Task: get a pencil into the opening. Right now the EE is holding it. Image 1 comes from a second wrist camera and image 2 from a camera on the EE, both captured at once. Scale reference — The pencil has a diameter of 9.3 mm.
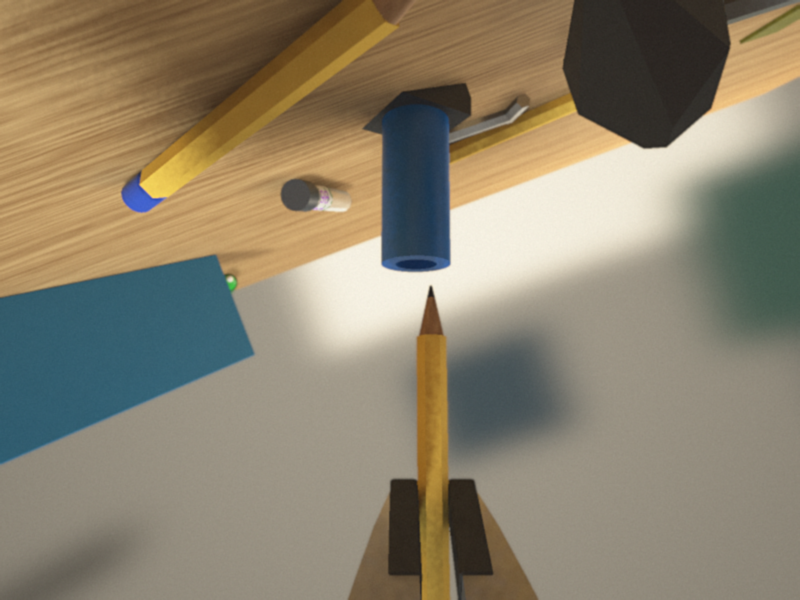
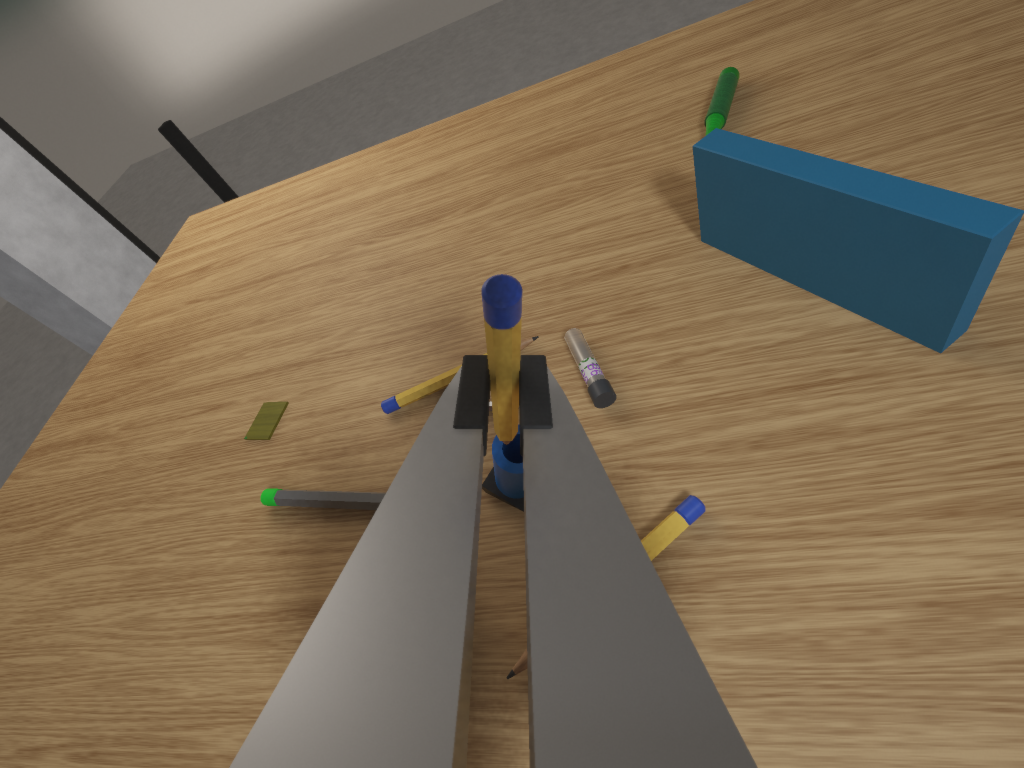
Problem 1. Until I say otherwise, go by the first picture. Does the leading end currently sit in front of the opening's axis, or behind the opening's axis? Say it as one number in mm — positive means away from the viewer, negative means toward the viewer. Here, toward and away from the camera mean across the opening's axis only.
0.0
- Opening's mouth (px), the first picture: [416, 264]
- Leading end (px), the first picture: [430, 285]
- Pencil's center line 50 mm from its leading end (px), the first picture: [432, 448]
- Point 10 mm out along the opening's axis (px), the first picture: [416, 295]
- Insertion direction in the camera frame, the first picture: [0.00, -0.98, 0.17]
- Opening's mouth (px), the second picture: [517, 448]
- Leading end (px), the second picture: [506, 444]
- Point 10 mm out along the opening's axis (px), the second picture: [517, 441]
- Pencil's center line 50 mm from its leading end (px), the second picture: [505, 397]
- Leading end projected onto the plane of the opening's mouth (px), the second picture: [506, 449]
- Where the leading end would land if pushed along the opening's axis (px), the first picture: [430, 264]

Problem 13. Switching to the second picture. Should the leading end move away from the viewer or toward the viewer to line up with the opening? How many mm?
Away, 0.2 mm
